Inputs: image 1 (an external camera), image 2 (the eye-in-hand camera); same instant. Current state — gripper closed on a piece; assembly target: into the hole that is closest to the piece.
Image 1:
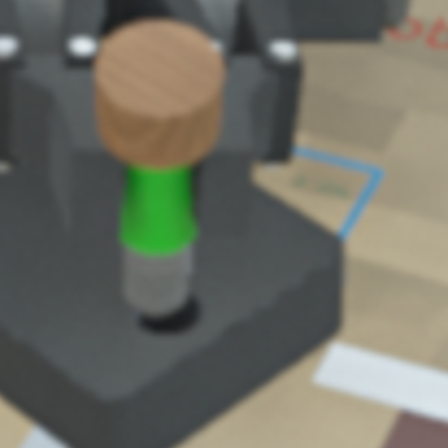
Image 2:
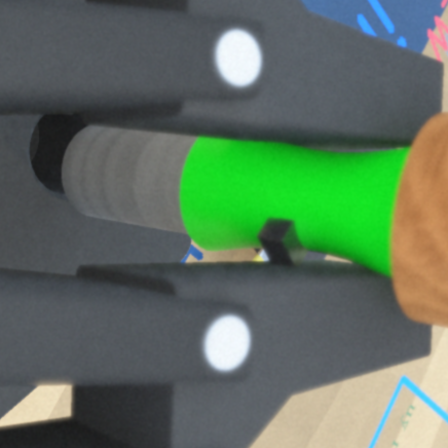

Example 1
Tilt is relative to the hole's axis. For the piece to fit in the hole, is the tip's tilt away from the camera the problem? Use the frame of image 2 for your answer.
No

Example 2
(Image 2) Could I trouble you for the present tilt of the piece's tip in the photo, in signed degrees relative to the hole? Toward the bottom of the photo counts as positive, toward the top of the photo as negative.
+3°

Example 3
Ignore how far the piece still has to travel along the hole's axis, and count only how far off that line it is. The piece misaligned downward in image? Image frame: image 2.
Yes

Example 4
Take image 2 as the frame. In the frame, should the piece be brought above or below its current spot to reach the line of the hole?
Above
